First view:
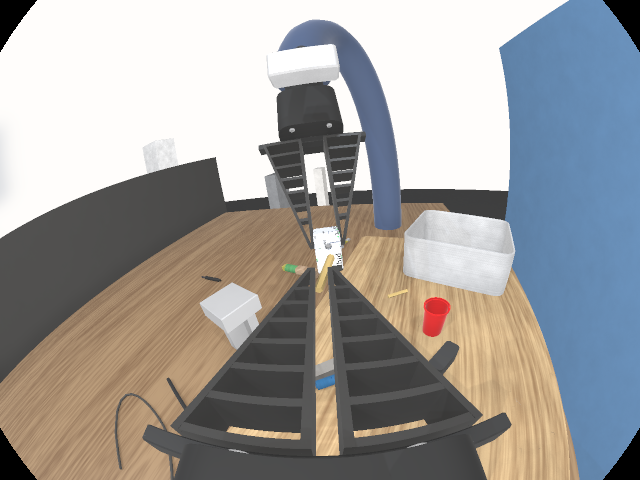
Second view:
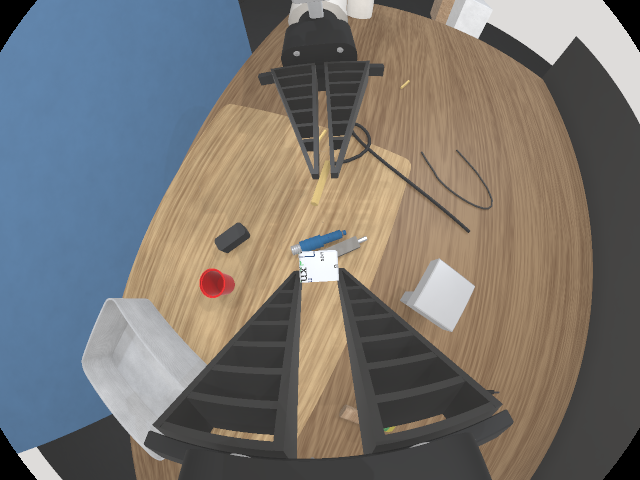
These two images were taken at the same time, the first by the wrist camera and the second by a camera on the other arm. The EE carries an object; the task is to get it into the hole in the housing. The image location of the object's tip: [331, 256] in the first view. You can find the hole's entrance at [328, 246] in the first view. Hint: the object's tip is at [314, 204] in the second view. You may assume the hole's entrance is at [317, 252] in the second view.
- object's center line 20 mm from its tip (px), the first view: [323, 276]
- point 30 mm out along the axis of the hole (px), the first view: [331, 262]
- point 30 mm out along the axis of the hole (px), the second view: [314, 201]
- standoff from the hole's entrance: 27.5 mm
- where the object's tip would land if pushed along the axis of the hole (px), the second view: [316, 251]
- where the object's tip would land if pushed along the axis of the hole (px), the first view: [328, 243]
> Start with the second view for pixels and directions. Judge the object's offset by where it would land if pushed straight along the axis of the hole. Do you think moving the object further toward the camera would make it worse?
Yes
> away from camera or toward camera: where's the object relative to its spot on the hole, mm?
toward camera, 2.8 mm
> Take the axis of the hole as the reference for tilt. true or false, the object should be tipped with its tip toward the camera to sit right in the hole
false
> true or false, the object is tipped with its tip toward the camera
true
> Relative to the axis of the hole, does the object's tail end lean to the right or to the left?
right
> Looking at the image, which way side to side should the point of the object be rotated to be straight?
Right
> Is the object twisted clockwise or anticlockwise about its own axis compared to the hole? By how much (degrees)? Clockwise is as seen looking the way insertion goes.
Unclear from this view: somewhere between 0° and 38° anticlockwise. A closer look or another angle would help.
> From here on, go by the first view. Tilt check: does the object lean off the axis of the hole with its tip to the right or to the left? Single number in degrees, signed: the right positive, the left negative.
+20
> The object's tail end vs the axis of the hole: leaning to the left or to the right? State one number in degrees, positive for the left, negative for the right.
+20
